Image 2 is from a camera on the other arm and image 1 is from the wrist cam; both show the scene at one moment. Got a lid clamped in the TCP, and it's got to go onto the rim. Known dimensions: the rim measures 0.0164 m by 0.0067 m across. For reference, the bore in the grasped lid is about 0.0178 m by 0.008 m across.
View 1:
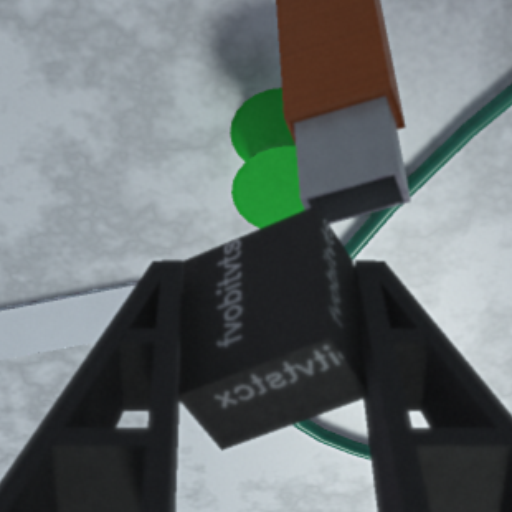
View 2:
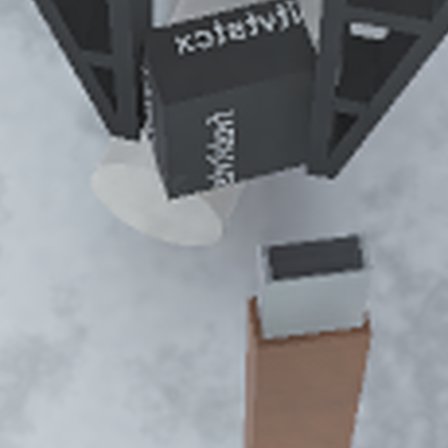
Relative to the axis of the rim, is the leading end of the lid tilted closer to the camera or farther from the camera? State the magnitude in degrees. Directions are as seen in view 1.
0.0 deg
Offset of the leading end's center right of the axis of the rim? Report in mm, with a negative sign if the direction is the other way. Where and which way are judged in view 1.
-14.2
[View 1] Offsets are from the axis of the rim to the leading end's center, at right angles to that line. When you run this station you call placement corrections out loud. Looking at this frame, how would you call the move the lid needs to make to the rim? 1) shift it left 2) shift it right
2
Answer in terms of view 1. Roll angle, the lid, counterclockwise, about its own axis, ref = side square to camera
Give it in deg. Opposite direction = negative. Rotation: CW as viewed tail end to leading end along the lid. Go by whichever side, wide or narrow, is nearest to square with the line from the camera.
25.9
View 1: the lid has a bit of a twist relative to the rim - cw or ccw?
ccw
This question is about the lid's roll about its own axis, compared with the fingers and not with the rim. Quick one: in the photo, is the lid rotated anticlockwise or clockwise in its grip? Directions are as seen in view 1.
It's rotated anticlockwise in its grip.
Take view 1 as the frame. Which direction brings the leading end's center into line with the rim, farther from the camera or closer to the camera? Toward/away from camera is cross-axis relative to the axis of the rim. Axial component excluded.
farther
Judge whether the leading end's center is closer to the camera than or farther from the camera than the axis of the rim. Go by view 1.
closer
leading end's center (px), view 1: (267, 260)
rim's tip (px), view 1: (355, 200)
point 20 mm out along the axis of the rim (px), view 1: (367, 286)
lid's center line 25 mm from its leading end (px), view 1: (273, 390)
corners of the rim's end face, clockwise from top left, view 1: (300, 199), (399, 170), (410, 201), (313, 228)
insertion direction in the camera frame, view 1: [0.00, -0.60, 0.80]
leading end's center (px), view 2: (229, 148)
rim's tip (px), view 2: (315, 257)
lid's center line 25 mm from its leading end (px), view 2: (229, 53)
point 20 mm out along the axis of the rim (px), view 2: (322, 195)
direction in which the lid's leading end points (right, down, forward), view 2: [-0.02, 0.46, 0.89]
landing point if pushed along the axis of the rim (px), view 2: (228, 211)
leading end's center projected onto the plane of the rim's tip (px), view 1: (263, 176)
